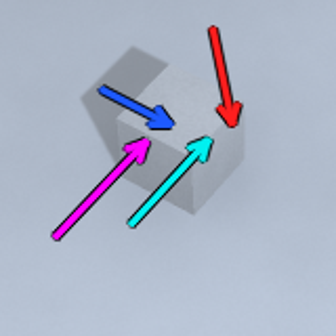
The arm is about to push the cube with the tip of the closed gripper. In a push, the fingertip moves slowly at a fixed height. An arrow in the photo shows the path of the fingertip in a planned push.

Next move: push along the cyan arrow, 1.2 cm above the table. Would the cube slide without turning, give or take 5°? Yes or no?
No
